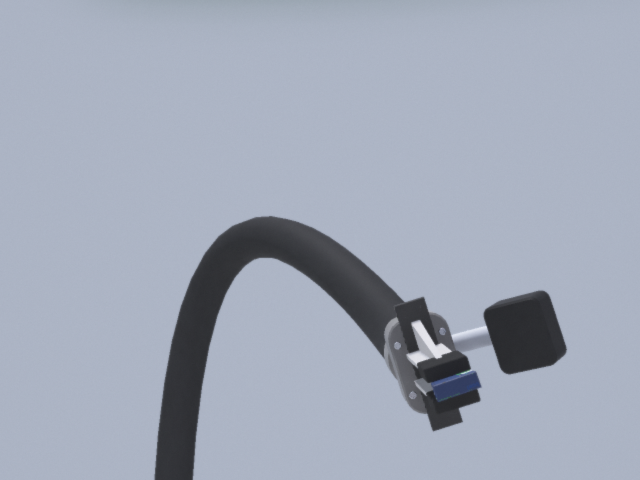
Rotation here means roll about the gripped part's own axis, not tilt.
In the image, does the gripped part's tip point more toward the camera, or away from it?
toward
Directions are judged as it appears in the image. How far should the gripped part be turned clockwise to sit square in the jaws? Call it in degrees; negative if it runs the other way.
2
